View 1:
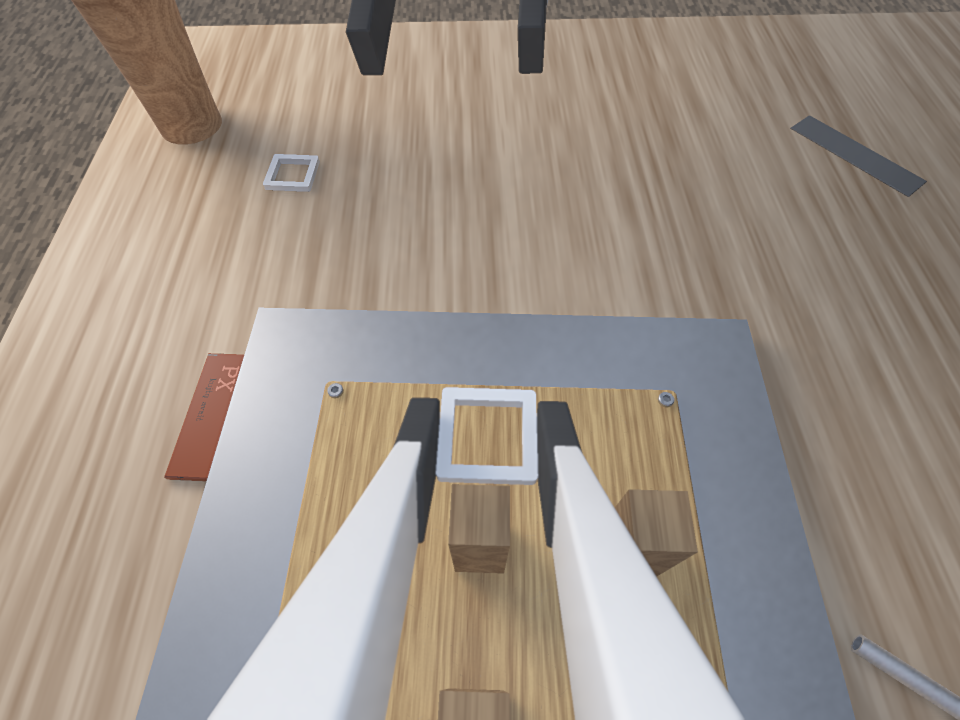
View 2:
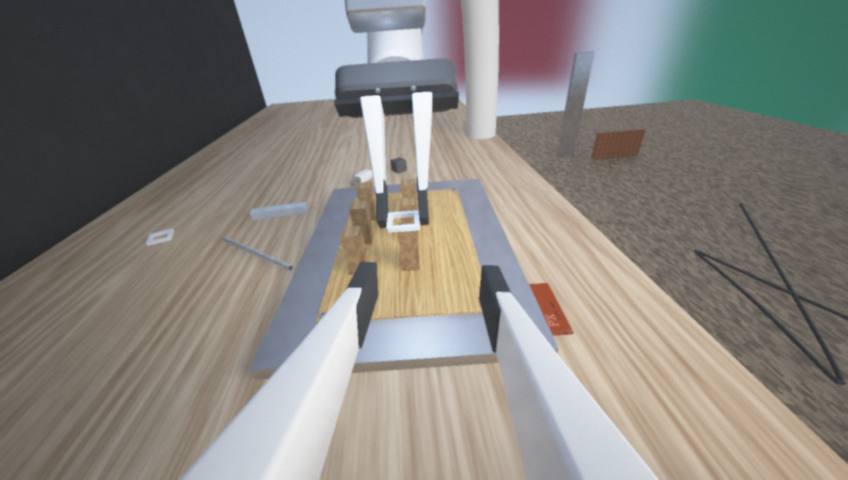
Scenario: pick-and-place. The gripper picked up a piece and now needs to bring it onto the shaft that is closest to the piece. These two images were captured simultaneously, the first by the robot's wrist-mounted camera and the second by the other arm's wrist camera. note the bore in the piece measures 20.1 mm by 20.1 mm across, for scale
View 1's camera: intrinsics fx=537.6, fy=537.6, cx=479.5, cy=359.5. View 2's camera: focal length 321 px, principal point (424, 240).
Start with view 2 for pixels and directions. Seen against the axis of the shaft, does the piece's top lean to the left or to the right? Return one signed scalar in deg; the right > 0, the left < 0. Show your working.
Leading end at (403, 223)
10 mm back along its center line: (402, 213)
If it were straight, that would be at (402, 213)
The difference has a component of 0.1 px to the left
At about 1.15 px/mm, that's 0.1 / 1.15 = 0.1 mm
Its top leans asin(0.1 / 10) = 1° that way, so its leading end points to the right
Final answer: -1
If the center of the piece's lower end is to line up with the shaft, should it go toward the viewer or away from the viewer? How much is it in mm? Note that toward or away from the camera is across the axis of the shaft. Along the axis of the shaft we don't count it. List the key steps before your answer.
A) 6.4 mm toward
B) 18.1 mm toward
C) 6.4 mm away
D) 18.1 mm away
View 2: leading end at (403, 223), shaft at (407, 227)
View 1: leading end at (487, 437), shaft at (479, 514)
Let g be the gap along the axis, d the offset away from view 2's camera, and s the offset to the right in view 2
s ≈ -2.9 mm
In view 2 it looks 3.8 mm out along the axis: 0.86 g + 0.52 d = 3.8
In view 1 it looks 21.5 mm out along the axis: 0.25 g - 0.97 d - 0.02 s = 21.5
Solving: g = 15.4 mm, d = -18.1 mm
Final answer: D
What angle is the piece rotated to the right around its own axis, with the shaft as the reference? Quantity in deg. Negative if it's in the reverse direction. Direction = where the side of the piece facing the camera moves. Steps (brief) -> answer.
Across its leading end, its midline runs from (388, 224) to (419, 221)
Matched to the shaft, that would run from (388, 224) to (419, 221)
So it's rolled about 0°
Final answer: 0
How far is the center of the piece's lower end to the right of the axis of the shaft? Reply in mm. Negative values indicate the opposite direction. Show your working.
Leading end at (403, 223), shaft at (407, 227)
Gap along the axis ≈ 15.3 mm
Pushed straight on, it lands at (405, 237)
Its miss has a component of 3.1 px to the left
Scale that way ≈ 1.07 px/mm
Offset = 3.1 / 1.07 = 2.9 mm
Final answer: -2.9
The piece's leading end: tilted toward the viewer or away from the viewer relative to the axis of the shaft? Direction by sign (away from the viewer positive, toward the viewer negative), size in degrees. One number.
0
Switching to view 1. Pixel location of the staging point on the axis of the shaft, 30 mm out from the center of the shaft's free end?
(479, 482)
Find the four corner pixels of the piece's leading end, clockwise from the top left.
(443, 393), (534, 396), (536, 485), (436, 482)
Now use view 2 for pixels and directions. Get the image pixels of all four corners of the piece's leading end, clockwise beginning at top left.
(388, 216), (418, 214), (419, 230), (387, 232)
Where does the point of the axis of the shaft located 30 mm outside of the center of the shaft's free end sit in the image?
(404, 198)
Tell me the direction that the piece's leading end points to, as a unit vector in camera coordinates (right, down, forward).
[0.07, 0.83, 0.56]
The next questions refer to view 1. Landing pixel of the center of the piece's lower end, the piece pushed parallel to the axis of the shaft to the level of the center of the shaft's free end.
(487, 456)
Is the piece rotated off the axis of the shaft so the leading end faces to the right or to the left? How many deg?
1° left
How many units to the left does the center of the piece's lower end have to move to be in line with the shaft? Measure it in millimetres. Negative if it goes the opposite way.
2.0
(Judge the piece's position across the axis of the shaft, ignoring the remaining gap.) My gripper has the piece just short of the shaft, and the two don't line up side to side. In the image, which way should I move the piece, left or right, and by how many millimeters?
Left, 2.0 mm
